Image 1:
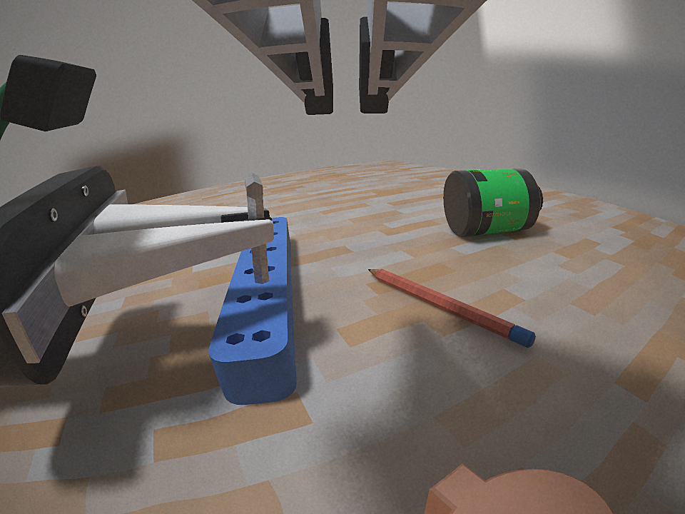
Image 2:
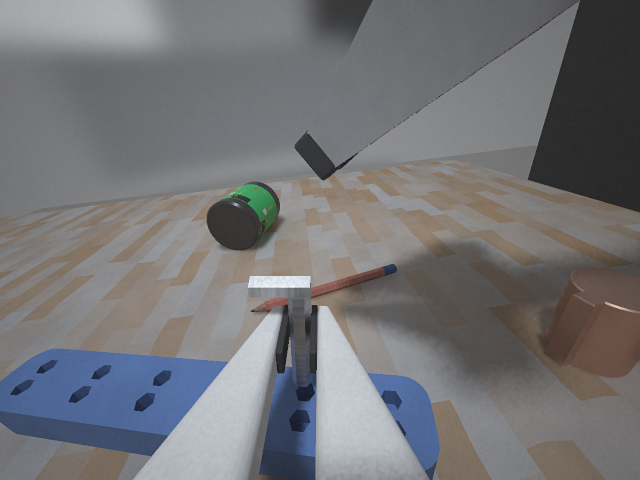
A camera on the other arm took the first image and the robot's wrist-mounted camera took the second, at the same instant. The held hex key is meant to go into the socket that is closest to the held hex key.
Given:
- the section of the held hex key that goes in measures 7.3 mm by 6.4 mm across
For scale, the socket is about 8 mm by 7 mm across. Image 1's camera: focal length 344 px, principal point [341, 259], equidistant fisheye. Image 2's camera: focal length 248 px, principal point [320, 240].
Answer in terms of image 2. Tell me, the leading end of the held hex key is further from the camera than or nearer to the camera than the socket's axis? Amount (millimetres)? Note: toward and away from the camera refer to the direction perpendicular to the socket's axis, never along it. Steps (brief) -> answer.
Image 2: tip at [302, 379], socket at [305, 391]
Image 1: tip at [261, 280], socket at [265, 296]
Let g be the gap along the axis, d the offset away from image 2's camera, and s the offset to the right in image 2
s ≈ -0.1 mm
In image 2 it looks 4.1 mm out along the axis: 0.52 g + 0.85 d = 4.1
In image 1 it looks 7.2 mm out along the axis: 0.9 g + 0.12 d - 0.43 s = 7.2
Solving: g = 8.0 mm, d = 0.0 mm
Answer: 0.0 mm
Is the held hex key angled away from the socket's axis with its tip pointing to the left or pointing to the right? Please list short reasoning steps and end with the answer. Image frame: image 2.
Tip at [302, 379]
30 mm back along its center line: [299, 316]
If it were straight, that would be at [289, 322]
The difference has a component of 11.1 px to the right
At about 3.14 px/mm, that's 11.1 / 3.14 = 3.5 mm
Its rear end leans asin(3.5 / 30) = 7° that way, so its tip points to the left
Answer: Left
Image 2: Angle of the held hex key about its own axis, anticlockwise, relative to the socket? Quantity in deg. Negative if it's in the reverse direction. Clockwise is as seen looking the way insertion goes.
9
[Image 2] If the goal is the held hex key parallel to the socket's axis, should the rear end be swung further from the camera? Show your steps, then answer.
If it were straight, the held hex key would be seen about 34° from end-on
It's seen about 37° from end-on
Its rear end leans 37 - 34 = 3° further from the camera, so its tip points nearer to the camera
Answer: No
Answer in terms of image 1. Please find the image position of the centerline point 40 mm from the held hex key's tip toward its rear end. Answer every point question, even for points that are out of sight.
[254, 192]
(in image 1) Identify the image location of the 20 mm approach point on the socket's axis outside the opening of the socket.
[257, 255]
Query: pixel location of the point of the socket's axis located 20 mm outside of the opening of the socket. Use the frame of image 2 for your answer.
[298, 358]
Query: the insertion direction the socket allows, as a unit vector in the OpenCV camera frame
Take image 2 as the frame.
[0.10, 0.88, 0.47]
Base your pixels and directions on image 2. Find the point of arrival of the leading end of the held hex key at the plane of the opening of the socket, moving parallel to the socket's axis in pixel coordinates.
[305, 392]
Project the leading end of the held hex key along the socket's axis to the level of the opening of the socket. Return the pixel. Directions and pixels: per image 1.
[264, 296]
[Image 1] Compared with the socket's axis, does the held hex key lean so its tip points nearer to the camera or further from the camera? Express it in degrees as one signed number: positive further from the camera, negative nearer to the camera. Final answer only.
6
